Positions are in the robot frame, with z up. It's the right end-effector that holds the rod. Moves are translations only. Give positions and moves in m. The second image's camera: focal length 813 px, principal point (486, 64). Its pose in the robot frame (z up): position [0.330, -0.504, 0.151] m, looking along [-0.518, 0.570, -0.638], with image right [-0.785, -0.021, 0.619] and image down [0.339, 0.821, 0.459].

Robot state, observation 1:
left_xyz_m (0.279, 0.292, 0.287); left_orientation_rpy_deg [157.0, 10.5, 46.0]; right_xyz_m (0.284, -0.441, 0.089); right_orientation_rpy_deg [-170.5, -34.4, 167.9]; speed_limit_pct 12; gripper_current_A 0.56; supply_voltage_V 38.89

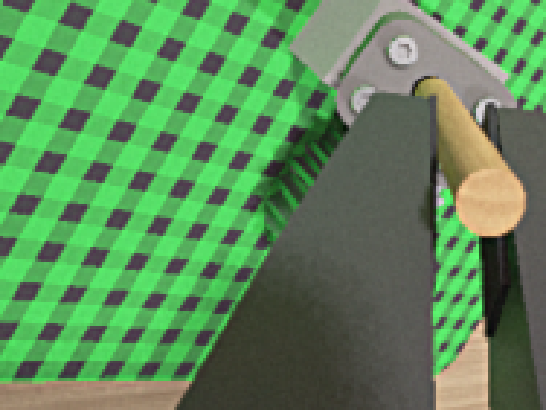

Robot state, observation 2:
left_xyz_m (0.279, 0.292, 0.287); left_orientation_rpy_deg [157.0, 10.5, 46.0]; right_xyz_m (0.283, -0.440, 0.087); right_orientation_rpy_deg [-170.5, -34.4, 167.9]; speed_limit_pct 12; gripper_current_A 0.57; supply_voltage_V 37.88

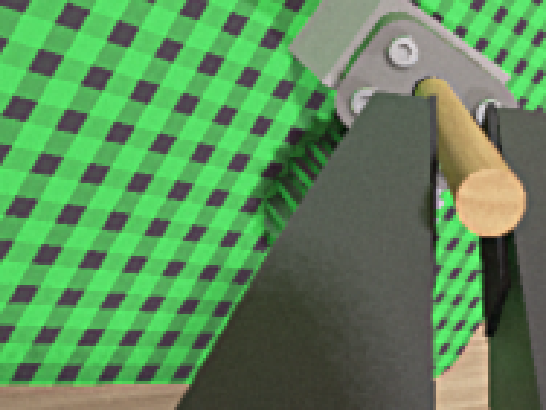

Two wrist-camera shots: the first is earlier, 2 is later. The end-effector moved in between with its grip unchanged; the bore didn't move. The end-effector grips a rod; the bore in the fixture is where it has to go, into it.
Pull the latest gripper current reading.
0.57 A
